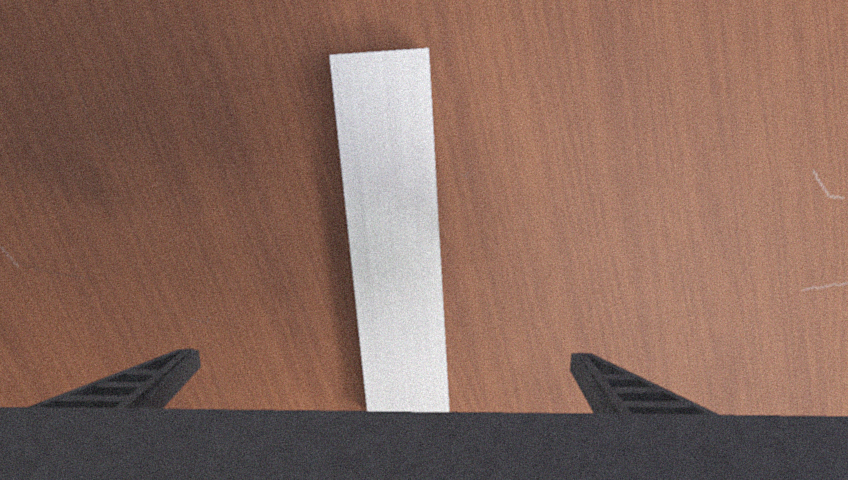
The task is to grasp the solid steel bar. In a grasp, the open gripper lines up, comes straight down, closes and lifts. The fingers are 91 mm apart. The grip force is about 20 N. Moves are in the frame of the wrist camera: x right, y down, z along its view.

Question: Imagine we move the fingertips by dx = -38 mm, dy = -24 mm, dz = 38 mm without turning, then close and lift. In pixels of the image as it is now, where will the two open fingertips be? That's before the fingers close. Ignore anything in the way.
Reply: [139, 255] and [417, 257]

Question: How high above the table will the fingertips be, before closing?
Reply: 10 mm

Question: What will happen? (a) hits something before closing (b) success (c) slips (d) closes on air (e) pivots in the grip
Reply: a

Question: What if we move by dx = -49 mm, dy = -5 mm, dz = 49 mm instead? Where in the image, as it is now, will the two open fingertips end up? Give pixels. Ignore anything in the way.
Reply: [128, 308] and [387, 311]

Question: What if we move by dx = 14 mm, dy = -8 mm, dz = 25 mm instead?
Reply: [285, 311] and [589, 314]

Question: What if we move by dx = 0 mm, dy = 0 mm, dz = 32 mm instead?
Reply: [248, 332] and [538, 335]

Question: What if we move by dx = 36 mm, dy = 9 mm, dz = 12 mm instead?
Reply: [352, 379] and [686, 383]

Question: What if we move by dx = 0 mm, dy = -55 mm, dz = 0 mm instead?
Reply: [200, 134] and [569, 137]

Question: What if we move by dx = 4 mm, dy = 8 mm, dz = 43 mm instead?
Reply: [273, 349] and [542, 352]
